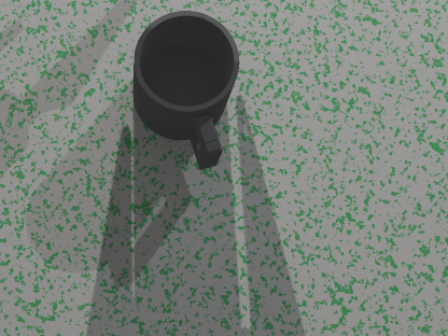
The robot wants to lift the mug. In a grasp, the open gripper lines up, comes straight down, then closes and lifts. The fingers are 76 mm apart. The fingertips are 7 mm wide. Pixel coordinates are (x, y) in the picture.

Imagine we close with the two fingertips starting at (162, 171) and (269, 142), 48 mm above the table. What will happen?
It's held firmly, and lifts cleanly.
